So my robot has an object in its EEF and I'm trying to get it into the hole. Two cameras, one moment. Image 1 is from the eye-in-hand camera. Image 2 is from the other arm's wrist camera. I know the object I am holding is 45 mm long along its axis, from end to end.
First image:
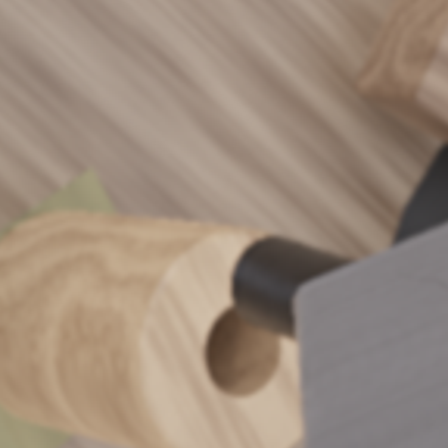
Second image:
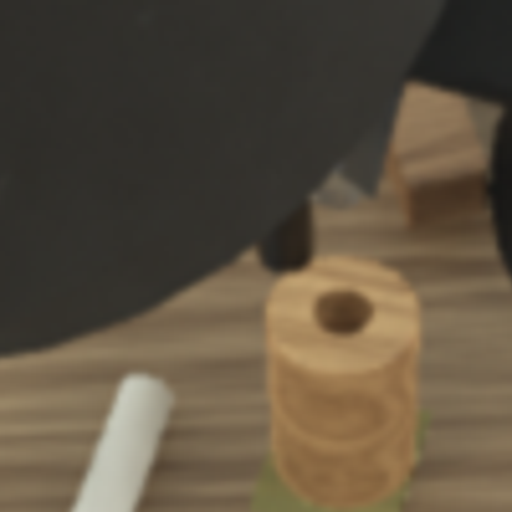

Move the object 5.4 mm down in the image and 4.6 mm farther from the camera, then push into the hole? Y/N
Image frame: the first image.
No. Swing the object's tail end 7° up in the image and 4° farther from the camera, pivoting on its leading end. Then make that move, and slide it straight in.
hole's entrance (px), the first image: (243, 349)
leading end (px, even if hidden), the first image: (264, 279)
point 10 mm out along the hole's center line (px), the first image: (318, 362)
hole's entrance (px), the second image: (343, 311)
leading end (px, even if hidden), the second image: (285, 254)
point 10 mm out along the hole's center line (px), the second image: (342, 257)
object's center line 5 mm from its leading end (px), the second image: (284, 231)
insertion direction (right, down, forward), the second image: [-0.05, 0.59, 0.81]
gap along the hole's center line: 7.9 mm
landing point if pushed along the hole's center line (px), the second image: (287, 297)
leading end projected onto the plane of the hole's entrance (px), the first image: (206, 271)
